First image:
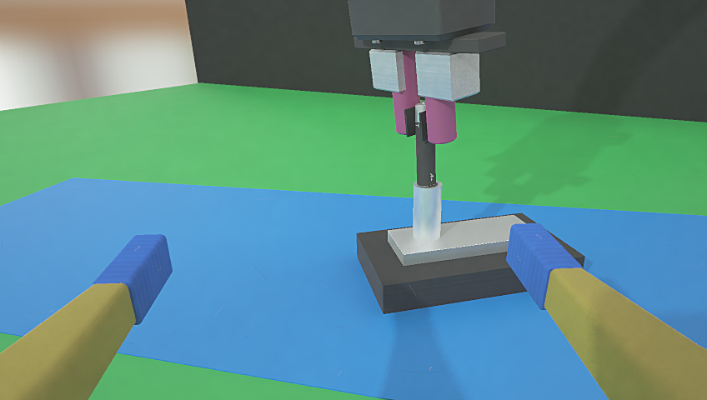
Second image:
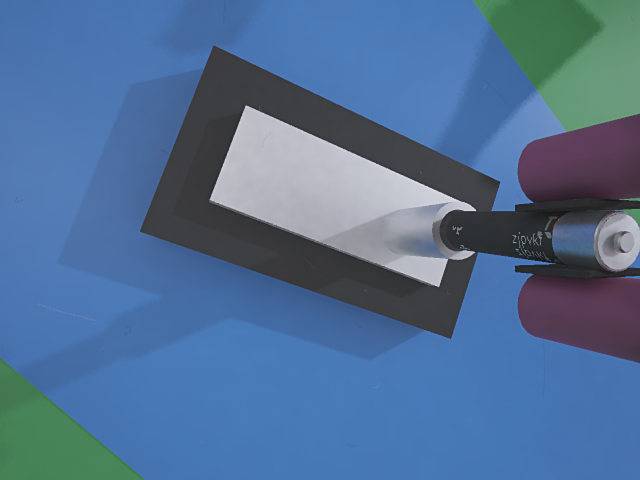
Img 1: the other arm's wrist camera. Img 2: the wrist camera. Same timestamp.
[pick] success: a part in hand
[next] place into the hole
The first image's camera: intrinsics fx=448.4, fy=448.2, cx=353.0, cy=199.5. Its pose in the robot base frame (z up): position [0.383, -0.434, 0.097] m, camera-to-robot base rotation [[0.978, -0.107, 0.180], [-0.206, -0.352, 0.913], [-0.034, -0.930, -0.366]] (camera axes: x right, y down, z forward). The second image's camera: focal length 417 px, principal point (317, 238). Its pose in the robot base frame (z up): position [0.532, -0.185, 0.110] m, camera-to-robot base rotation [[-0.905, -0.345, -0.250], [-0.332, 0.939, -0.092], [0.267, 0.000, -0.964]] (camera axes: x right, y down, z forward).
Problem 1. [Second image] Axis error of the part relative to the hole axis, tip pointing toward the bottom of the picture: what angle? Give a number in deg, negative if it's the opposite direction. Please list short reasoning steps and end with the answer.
Tip at (462, 230)
30 mm back along its center line: (552, 236)
If it were straight, that would be at (552, 227)
The difference has a component of 9.2 px toward the bottom of the picture
At about 4.97 px/mm, that's 9.2 / 4.97 = 1.9 mm
Its tail end leans asin(1.9 / 30) = 4° that way, so its tip points toward the top of the picture
Answer: -4
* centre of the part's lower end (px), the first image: (426, 183)
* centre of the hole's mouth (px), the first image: (427, 183)
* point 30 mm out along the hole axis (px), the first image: (429, 131)
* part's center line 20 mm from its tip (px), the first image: (425, 148)
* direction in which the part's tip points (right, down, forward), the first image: [0.07, 0.95, 0.32]
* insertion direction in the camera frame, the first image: [0.03, 0.93, 0.37]
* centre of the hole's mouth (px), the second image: (458, 230)
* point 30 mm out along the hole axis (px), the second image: (546, 227)
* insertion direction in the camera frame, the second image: [-0.27, 0.00, 0.96]
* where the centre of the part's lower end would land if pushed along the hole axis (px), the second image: (461, 230)
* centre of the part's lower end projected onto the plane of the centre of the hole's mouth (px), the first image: (426, 184)
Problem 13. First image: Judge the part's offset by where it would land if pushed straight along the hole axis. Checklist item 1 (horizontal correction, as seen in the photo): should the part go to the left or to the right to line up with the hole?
Right
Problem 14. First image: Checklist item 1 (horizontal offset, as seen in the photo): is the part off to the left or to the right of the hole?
Left
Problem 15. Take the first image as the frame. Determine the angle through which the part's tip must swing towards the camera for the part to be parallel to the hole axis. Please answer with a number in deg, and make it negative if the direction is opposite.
-3
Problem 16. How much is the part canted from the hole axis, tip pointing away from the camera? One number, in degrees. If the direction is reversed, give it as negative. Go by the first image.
-3
